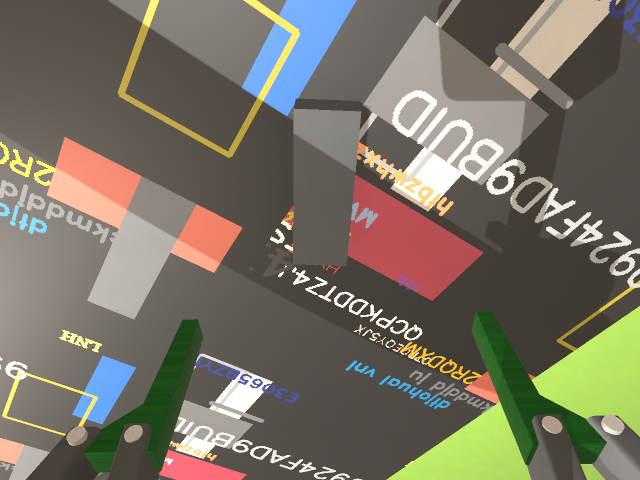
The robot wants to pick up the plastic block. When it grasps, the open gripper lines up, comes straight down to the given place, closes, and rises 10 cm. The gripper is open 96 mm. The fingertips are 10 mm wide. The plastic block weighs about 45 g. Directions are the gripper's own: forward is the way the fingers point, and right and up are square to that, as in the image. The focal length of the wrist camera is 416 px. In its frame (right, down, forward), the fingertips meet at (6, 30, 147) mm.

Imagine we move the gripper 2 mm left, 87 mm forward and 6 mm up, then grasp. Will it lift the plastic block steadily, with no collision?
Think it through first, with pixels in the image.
Open fingertips: (235, 198) and (421, 191)
Their height above the table: 21 mm
Way in: clear.
Between the pads: nothing. They close 4 mm short of it.
Answer: No.
